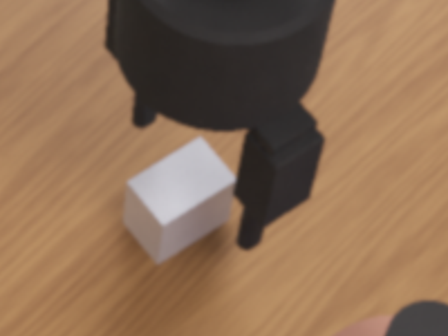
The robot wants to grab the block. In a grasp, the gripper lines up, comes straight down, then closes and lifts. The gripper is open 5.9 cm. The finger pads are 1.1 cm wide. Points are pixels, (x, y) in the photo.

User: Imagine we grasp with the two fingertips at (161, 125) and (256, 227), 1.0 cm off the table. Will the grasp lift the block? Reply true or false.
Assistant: true
